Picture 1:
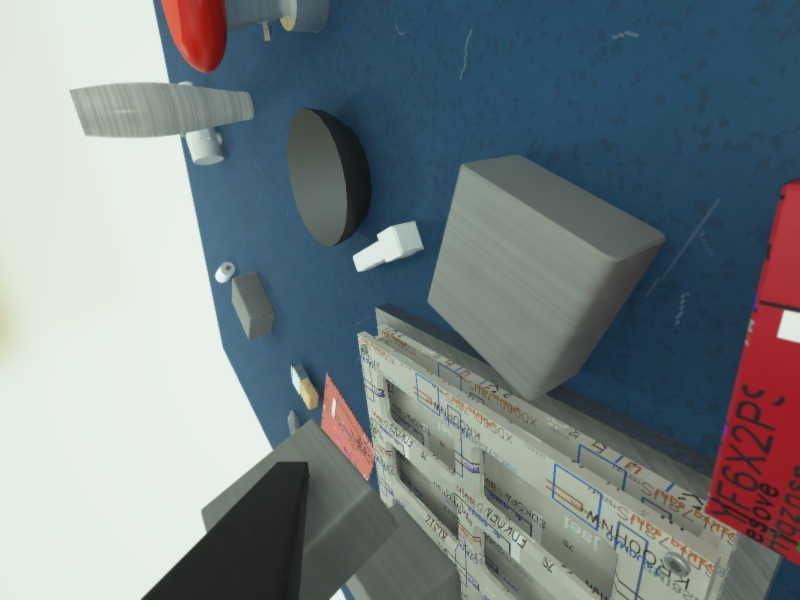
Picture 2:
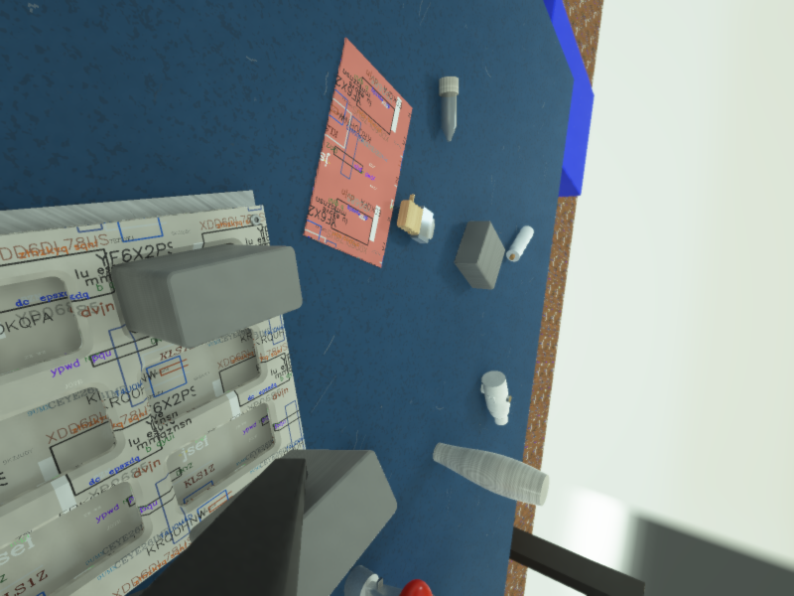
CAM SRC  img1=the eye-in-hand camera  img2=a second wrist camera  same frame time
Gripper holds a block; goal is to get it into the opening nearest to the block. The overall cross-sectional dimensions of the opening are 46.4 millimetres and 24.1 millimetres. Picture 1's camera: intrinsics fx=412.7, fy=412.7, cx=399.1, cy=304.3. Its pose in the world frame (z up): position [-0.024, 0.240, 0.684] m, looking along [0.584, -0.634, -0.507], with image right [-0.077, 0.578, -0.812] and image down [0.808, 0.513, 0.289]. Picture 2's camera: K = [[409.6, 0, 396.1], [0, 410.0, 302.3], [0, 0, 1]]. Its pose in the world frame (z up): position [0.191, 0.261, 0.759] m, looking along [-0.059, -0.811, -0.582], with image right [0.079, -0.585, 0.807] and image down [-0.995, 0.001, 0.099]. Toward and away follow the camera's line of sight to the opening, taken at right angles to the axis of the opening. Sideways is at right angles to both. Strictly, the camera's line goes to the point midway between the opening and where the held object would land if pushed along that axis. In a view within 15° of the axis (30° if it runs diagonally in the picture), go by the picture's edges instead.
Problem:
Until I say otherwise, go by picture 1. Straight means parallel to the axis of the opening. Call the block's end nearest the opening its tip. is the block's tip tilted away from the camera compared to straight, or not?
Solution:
no

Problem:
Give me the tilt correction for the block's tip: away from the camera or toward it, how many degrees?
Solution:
Away from the camera, 14°

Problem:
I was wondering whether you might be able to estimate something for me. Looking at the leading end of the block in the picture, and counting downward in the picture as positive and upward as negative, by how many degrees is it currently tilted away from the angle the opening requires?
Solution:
-13°

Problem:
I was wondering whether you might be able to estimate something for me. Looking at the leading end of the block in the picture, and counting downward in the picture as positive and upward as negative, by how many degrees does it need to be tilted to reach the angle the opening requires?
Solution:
+13°

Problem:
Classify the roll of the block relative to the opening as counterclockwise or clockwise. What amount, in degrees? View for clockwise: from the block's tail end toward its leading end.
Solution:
3 degrees counterclockwise

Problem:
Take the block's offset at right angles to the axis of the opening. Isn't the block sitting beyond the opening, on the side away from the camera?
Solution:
No

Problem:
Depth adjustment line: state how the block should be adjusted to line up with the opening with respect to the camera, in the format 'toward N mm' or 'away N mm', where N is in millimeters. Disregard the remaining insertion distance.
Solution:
away 12.0 mm

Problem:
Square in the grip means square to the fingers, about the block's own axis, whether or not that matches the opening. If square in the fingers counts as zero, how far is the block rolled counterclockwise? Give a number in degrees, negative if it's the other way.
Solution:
3

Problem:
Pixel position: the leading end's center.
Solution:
(352, 467)

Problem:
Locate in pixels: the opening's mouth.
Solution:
(412, 425)

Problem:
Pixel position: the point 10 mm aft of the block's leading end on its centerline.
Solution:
(329, 488)

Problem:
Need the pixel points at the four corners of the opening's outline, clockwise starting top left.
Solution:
(378, 376), (450, 429), (452, 481), (384, 421)

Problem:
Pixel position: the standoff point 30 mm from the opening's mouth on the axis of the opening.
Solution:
(347, 460)

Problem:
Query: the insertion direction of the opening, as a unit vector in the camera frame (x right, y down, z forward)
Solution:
[0.81, -0.29, 0.51]

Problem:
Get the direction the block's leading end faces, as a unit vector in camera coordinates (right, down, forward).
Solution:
[0.74, -0.57, 0.35]

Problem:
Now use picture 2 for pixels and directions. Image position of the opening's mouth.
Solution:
(229, 452)

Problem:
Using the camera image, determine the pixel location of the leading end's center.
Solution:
(259, 512)

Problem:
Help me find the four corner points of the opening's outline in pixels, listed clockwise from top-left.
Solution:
(166, 459), (270, 401), (278, 446), (182, 512)

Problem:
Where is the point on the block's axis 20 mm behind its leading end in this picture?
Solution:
(291, 518)

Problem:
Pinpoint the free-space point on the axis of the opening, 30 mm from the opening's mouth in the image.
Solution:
(275, 477)

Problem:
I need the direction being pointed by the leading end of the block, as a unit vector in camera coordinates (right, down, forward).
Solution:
[-0.74, 0.22, 0.64]

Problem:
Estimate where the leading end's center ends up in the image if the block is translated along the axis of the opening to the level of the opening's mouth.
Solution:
(210, 480)

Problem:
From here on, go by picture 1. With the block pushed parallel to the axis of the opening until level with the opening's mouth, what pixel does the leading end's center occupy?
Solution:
(427, 424)
